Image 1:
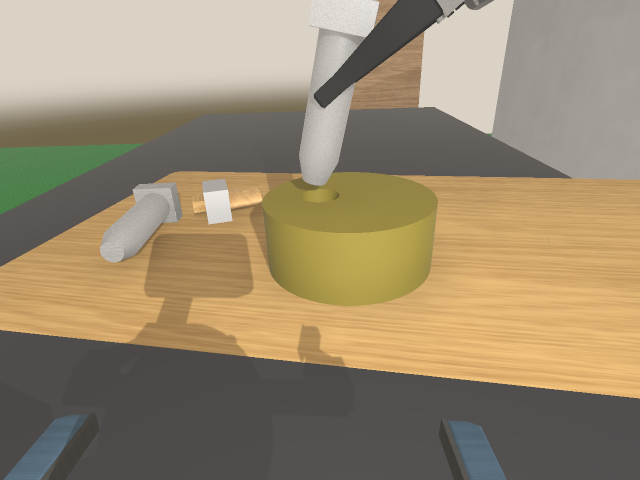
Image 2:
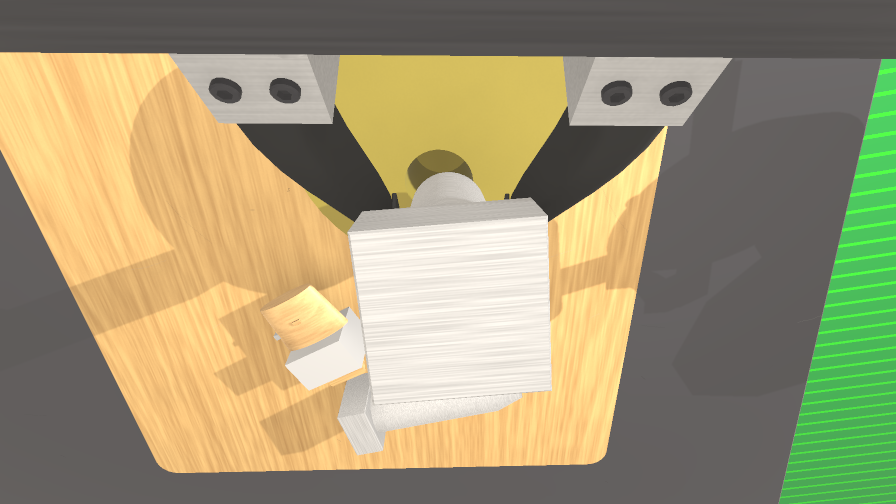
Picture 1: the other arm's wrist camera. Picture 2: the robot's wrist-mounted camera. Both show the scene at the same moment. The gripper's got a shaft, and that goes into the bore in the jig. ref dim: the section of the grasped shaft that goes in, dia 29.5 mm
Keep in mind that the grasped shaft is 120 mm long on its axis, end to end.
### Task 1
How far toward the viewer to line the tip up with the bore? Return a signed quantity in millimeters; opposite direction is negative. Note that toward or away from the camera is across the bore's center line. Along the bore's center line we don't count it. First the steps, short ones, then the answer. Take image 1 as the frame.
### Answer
Image 1: tip at (314, 180), bore at (319, 195)
Image 2: tip at (448, 200), bore at (439, 182)
Let g be the gap along the axis, d the offset away from image 1's camera, and s the offset to the right in image 1
s ≈ -3.8 mm
In image 1 it looks 11.4 mm out along the axis: 0.94 g + 0.33 d = 11.4
In image 2 it looks 4.3 mm across the axis (right is positive): -0.96 d - 0.29 s = 4.3
Solving: g = 13.3 mm, d = -3.3 mm
Final answer: -3.3
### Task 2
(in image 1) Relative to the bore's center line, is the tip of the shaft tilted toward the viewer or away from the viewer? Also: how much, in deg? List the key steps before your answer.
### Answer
If it were straight, the shaft would be seen about 73° from end-on
It's seen about 69° from end-on
Its back end leans 73 - 69 = 4° toward the viewer, so its tip points away from the viewer
Final answer: 4 degrees away
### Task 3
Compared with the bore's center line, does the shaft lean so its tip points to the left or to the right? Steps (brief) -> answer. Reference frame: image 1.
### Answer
Tip at (314, 180)
50 mm back along its center line: (326, 114)
If it were straight, that would be at (311, 112)
The difference has a component of 15.2 px to the right
At about 1.42 px/mm, that's 15.2 / 1.42 = 10.7 mm
Its back end leans asin(10.7 / 50) = 12° that way, so its tip points to the left
Final answer: left
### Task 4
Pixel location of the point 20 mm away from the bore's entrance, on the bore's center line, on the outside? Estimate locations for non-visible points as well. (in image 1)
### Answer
(319, 170)
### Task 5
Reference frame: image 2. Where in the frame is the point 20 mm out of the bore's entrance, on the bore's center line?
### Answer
(438, 200)
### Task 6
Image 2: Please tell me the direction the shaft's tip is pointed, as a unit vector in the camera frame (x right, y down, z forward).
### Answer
[-0.02, -0.29, 0.96]
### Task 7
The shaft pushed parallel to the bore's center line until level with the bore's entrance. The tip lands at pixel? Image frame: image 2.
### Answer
(448, 188)
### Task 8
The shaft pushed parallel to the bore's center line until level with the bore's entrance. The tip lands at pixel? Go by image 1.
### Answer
(315, 196)
